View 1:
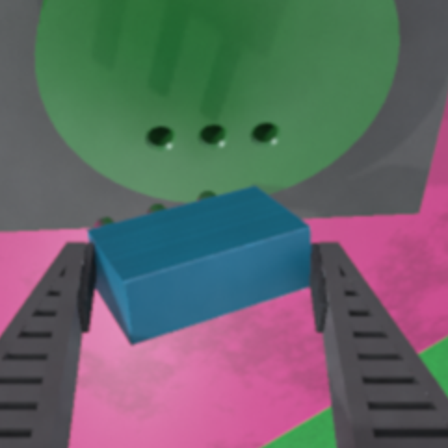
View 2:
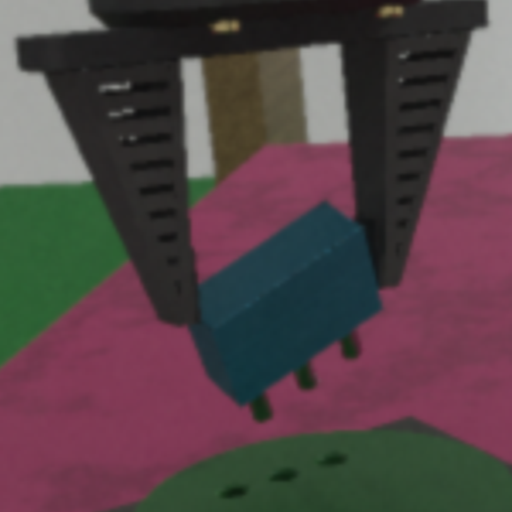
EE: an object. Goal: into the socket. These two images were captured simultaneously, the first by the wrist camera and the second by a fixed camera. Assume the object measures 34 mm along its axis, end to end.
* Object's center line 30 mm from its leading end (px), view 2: (274, 278)
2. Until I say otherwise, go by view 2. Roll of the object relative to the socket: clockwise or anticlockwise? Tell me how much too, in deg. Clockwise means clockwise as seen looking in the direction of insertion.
Anticlockwise, 1 deg
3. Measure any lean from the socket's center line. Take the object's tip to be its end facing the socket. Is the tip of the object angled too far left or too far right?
Too far right
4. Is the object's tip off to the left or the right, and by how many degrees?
The right, 9°
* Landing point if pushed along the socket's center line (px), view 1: (154, 172)
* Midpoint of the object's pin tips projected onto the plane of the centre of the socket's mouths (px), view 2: (314, 444)
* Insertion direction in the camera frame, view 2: [0.10, 0.86, 0.50]
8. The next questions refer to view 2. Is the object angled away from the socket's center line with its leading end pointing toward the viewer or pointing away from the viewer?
Away
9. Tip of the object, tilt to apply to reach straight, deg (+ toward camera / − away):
25°
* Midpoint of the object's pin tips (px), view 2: (307, 383)
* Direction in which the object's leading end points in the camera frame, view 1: [-0.41, -0.26, 0.88]
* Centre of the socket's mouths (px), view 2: (282, 474)
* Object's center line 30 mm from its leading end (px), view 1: (214, 274)
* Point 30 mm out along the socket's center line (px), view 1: (227, 228)
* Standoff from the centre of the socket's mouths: 14 mm
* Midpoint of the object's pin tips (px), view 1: (156, 213)
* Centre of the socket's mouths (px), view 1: (213, 136)
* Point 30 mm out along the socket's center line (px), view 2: (267, 336)
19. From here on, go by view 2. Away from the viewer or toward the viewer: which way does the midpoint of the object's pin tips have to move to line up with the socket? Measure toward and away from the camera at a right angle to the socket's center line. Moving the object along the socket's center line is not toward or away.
Toward
